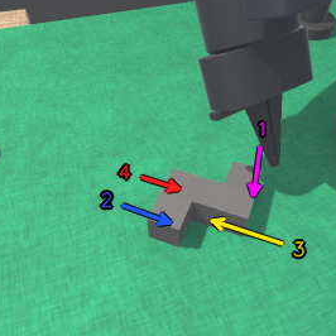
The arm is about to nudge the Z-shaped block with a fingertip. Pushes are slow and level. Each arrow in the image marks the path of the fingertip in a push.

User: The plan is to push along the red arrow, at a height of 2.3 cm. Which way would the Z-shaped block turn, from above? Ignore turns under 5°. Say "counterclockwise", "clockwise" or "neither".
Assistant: neither

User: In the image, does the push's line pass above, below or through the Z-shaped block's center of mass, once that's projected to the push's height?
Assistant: Through it

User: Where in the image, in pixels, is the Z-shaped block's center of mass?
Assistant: (207, 202)
